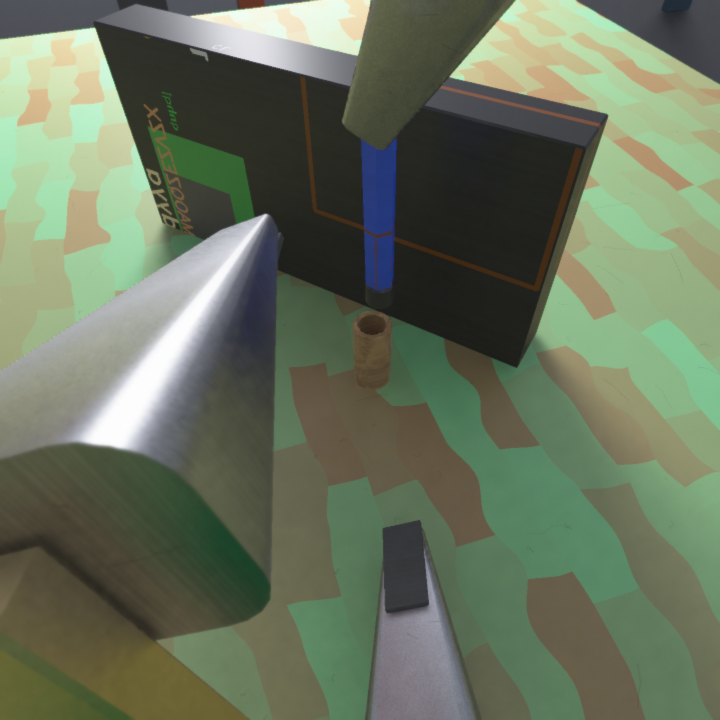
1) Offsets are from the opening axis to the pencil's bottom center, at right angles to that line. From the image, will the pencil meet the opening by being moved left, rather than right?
Yes

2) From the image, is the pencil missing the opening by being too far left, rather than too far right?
No

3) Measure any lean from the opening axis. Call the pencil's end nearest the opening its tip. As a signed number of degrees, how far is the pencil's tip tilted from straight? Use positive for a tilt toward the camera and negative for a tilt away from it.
-3°

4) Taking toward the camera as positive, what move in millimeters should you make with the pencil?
-3 mm

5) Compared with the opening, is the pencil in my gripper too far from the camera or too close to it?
It's too close to the camera.

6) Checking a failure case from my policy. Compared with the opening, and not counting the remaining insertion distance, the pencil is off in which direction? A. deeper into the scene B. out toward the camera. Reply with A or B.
B
